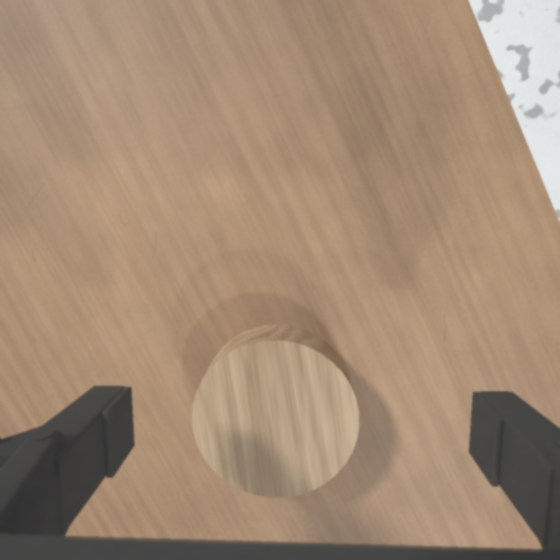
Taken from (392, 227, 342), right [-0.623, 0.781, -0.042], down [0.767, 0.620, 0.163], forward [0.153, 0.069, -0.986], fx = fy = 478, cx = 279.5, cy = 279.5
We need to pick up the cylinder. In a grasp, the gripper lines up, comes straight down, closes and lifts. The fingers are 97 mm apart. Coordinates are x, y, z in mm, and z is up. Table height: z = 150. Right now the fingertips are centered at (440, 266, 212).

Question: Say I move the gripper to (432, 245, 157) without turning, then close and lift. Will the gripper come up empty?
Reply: Yes.
